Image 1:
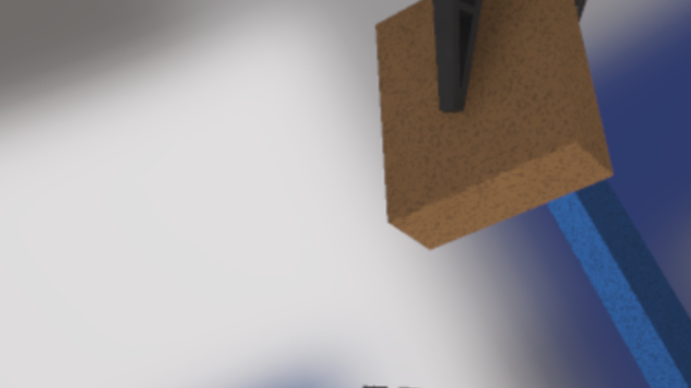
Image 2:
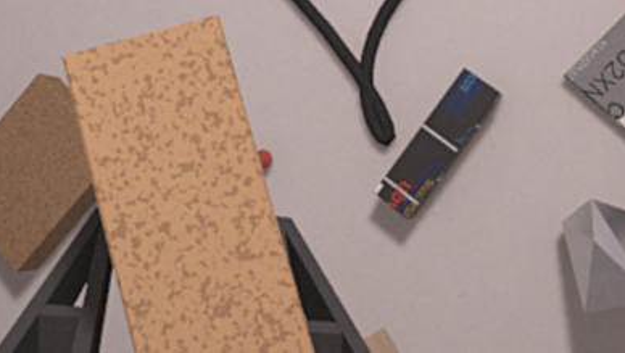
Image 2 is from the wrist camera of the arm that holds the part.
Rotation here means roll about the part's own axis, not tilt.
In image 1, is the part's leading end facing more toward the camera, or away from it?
Toward
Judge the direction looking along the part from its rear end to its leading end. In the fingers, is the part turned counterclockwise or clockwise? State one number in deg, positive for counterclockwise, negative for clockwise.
18
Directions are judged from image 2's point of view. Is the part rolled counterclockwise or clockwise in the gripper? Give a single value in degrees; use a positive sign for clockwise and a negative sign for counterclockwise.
-18
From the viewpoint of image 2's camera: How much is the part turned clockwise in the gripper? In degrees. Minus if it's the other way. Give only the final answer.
-18
